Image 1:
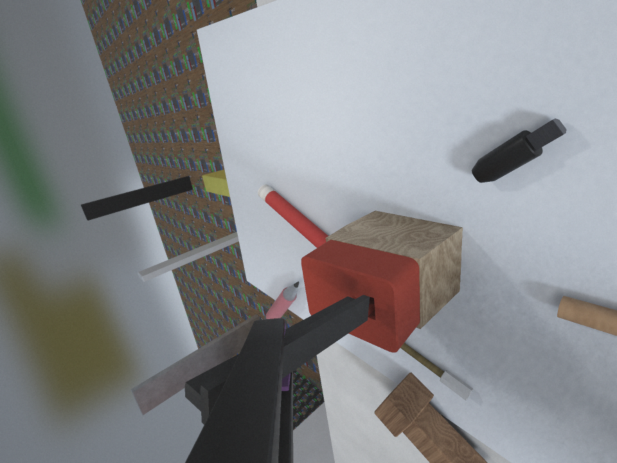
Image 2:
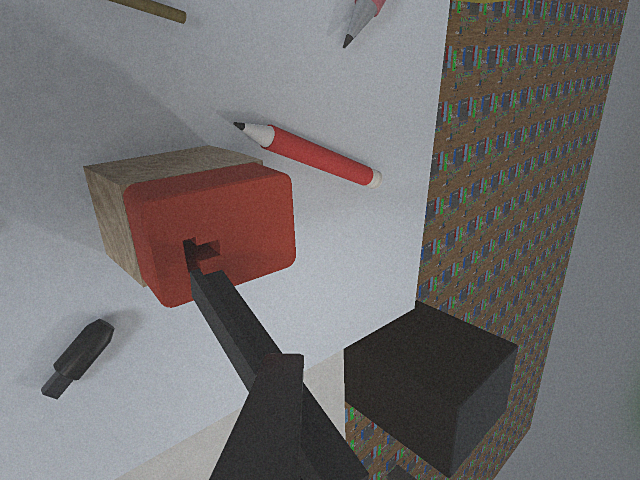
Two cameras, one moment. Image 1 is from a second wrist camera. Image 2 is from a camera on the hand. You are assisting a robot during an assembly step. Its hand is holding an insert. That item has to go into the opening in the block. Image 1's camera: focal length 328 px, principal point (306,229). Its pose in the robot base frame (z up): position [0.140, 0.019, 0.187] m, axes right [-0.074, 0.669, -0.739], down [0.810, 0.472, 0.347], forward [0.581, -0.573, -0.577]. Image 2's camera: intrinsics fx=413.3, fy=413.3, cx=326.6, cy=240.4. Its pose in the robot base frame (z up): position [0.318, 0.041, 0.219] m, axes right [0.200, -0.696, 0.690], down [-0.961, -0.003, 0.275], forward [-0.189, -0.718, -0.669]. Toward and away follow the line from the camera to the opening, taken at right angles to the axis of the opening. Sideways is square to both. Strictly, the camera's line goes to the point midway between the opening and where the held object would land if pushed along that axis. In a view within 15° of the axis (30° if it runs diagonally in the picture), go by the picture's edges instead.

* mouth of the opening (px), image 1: (363,305)
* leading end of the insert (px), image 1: (358,304)
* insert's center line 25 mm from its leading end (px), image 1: (328,321)
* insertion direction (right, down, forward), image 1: [0.66, -0.37, 0.66]
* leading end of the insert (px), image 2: (206,278)
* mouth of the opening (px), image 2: (203,252)
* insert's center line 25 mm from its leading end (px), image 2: (233,320)
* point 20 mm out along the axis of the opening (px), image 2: (224,270)
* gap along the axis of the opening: 8.1 mm
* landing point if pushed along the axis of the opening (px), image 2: (198,270)
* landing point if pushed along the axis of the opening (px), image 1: (367,296)
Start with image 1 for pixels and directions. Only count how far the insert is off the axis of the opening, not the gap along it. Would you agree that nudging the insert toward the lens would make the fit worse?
Yes
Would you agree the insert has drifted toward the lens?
Yes
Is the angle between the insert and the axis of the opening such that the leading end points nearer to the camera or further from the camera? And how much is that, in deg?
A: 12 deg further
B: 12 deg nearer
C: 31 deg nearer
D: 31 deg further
A
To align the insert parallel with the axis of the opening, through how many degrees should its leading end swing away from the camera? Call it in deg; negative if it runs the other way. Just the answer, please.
-12
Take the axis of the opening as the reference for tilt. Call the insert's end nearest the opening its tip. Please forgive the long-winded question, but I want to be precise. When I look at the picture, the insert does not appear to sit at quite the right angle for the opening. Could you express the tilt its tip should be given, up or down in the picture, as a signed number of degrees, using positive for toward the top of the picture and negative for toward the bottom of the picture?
+7°
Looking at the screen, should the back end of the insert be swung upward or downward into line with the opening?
downward
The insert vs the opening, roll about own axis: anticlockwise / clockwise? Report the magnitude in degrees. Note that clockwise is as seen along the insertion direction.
clockwise, 1 deg
